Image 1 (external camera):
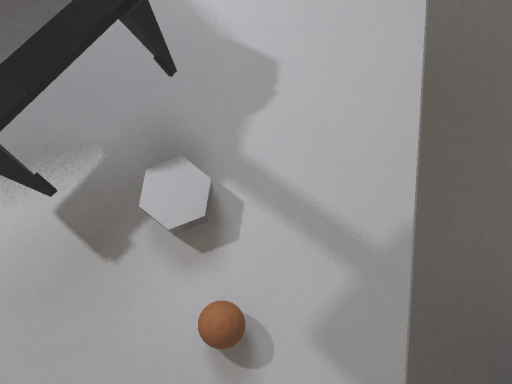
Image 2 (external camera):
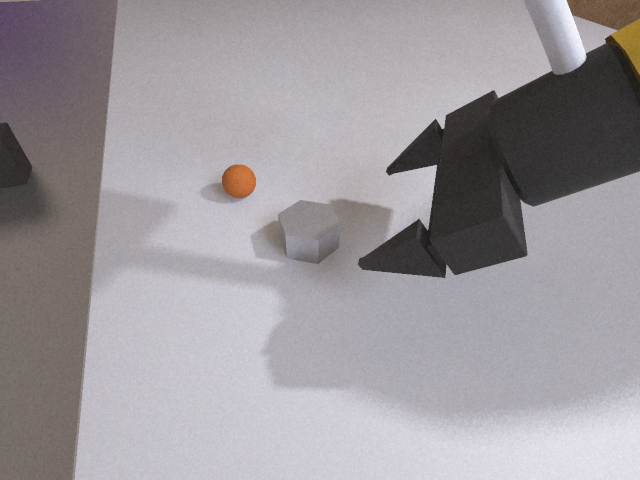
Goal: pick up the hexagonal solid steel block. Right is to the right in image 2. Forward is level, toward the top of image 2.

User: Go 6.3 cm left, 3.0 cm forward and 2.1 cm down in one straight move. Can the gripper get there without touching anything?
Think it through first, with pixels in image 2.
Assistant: Path of the gripper's tip: (375, 211) to (288, 206)
Height above the table: 4.5 cm to 2.4 cm
Nothing is in the way.
Answer: Yes
